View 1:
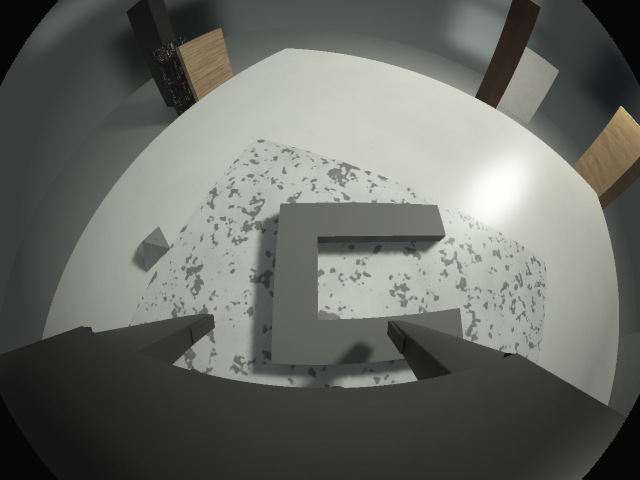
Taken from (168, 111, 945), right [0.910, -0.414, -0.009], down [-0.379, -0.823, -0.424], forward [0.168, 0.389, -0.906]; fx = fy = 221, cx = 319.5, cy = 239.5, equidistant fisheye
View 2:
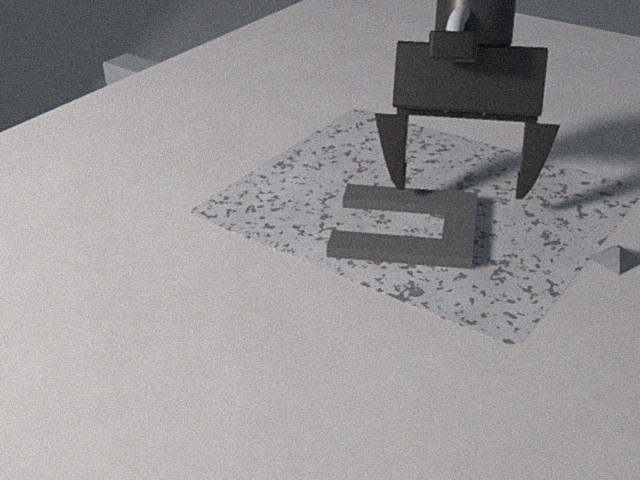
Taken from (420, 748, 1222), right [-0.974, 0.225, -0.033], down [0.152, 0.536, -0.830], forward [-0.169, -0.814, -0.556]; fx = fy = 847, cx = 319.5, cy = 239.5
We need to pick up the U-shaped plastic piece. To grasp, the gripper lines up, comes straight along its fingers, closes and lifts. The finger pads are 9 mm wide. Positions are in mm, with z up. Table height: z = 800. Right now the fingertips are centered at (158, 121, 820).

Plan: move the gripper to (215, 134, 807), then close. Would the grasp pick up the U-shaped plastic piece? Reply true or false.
false

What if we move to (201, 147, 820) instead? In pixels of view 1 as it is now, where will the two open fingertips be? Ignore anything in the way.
(263, 256) and (423, 257)

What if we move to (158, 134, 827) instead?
(203, 299) and (380, 306)

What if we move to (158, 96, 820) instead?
(228, 360) and (406, 364)

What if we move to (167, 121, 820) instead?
(227, 315) and (401, 319)

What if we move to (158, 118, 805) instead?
(226, 327) and (382, 332)

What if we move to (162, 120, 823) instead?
(219, 319) and (396, 324)
